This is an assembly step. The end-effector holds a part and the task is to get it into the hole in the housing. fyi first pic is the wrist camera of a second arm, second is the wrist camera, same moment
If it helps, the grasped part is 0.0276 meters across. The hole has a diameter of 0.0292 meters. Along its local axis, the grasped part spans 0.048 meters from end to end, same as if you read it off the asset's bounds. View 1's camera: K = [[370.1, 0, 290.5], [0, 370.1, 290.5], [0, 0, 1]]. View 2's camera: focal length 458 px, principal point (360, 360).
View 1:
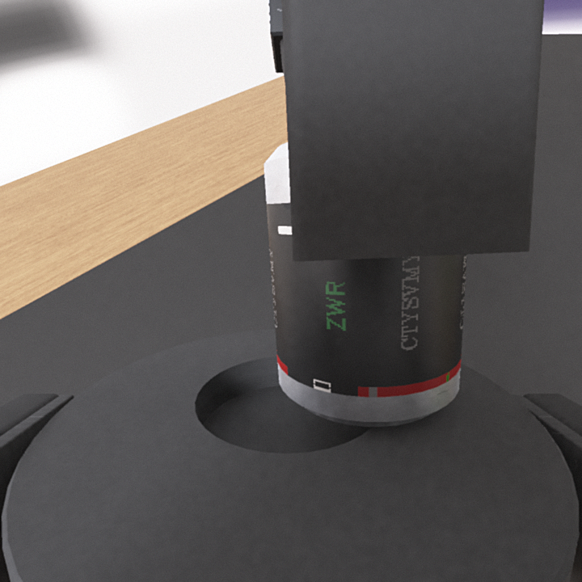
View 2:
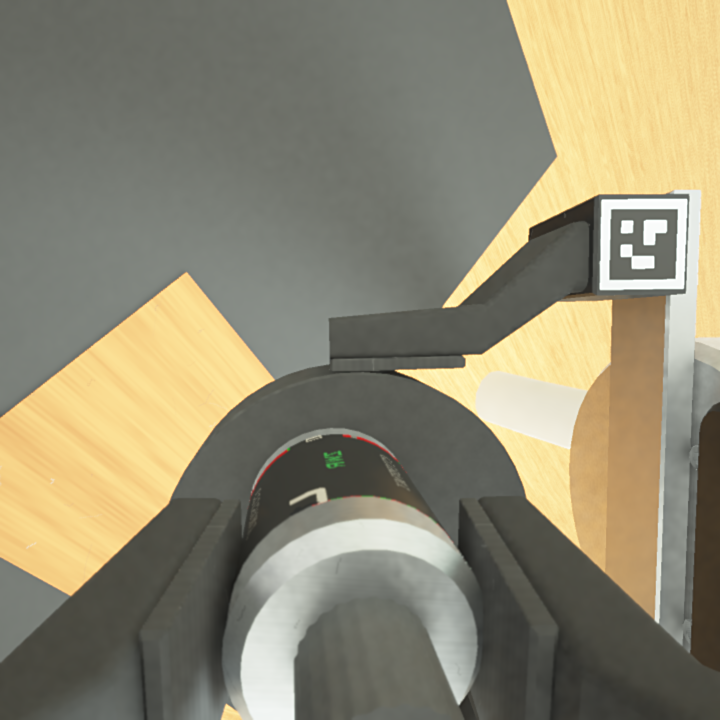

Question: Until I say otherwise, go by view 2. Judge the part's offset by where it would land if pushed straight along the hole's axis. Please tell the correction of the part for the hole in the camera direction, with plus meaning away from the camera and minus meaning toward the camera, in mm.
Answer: +12 mm
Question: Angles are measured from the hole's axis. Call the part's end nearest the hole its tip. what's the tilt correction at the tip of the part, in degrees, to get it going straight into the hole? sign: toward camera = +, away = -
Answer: -2°
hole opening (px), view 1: (289, 392)
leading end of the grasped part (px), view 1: (364, 383)
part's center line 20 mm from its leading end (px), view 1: (363, 260)
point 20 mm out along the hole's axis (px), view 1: (287, 268)
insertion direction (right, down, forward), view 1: [0.02, 0.97, 0.23]
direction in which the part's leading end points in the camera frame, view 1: [0.06, 0.97, 0.23]
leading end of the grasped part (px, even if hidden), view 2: (330, 501)
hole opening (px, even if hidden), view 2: (338, 563)
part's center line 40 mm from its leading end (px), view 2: (370, 693)
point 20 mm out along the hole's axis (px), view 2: (353, 641)
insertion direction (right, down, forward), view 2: [-0.15, -0.09, 0.98]
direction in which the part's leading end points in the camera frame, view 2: [-0.15, -0.13, 0.98]
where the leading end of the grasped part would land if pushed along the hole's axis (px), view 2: (330, 499)
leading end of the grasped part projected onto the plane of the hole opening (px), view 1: (364, 388)
